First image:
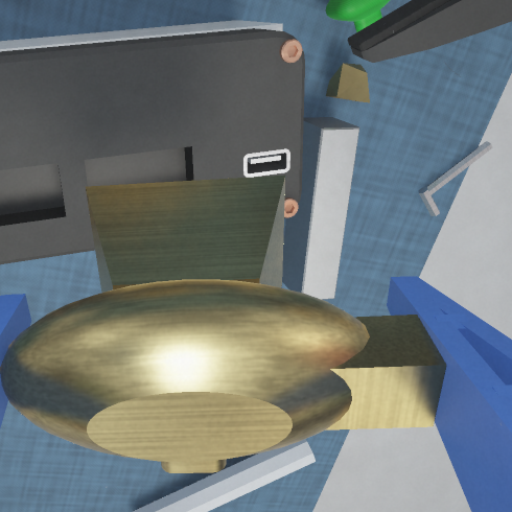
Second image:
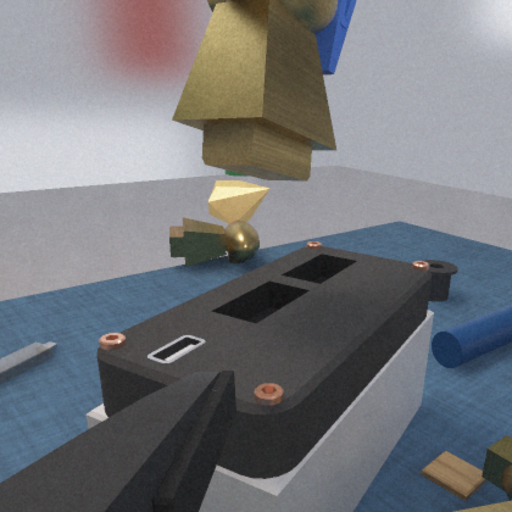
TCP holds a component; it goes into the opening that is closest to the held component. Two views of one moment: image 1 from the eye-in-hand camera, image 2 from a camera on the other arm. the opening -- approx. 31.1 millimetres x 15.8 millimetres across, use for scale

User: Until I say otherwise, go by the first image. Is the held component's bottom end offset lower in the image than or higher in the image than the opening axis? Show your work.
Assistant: Tip at [187, 218], opening at [141, 179]
Gap along the axis ≈ 39.0 mm
Pushed straight in, it lands at [154, 173]
Its miss has a component of 5.8 px toward the top of the picture
Scale that way ≈ 3.37 px/mm
Offset = 5.8 / 3.37 = 1.7 mm
So: higher
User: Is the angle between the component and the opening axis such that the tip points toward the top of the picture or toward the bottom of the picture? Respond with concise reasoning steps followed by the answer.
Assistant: Tip at [187, 218]
50 mm back along its center line: [188, 361]
If it were straight, that would be at [269, 327]
The difference has a component of 31.0 px toward the bottom of the picture
At about 5.6 px/mm, that's 31.0 / 5.6 = 5.5 mm
Its rear end leans asin(5.5 / 50) = 6° that way, so its tip points toward the top of the picture
So: up
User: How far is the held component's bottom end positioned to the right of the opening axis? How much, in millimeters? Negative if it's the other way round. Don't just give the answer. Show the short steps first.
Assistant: Tip at [187, 218], opening at [141, 179]
Gap along the axis ≈ 39.0 mm
Pushed straight in, it lands at [154, 173]
Its miss has a component of 13.2 px to the right
Scale that way ≈ 3.41 px/mm
Offset = 13.2 / 3.41 = 3.9 mm
So: 3.9
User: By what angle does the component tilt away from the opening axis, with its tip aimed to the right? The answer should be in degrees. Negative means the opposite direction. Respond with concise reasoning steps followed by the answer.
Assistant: Tip at [187, 218]
50 mm back along its center line: [188, 361]
If it were straight, that would be at [269, 327]
The difference has a component of 76.2 px to the left
At about 6.3 px/mm, that's 76.2 / 6.3 = 12.1 mm
Its rear end leans asin(12.1 / 50) = 14° that way, so its tip points to the right
So: 14
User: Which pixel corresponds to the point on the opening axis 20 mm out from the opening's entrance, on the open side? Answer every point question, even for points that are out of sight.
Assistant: [155, 201]
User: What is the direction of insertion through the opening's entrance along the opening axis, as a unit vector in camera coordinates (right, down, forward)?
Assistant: [-0.21, -0.40, 0.89]
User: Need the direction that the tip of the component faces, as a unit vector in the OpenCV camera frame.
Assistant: [0.03, -0.51, 0.86]
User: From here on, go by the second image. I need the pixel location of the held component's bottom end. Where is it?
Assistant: [259, 173]
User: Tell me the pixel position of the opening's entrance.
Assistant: [263, 300]
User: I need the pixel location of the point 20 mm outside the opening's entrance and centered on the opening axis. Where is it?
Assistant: [263, 237]
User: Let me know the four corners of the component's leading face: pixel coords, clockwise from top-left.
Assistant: [204, 164], [252, 165], [307, 181], [265, 180]
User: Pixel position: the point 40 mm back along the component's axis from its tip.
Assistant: [268, 18]
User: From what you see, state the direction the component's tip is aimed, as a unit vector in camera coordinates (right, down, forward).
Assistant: [-0.08, 0.99, 0.13]
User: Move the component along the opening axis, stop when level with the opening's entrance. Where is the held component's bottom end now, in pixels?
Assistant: [260, 305]
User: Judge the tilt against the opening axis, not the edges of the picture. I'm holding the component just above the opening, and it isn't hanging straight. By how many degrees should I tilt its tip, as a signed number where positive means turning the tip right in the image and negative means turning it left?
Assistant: 4°
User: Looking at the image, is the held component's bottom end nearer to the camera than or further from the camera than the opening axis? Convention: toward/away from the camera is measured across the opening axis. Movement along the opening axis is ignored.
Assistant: nearer
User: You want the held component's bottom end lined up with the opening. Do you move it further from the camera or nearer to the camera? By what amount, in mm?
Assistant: further, 4.1 mm
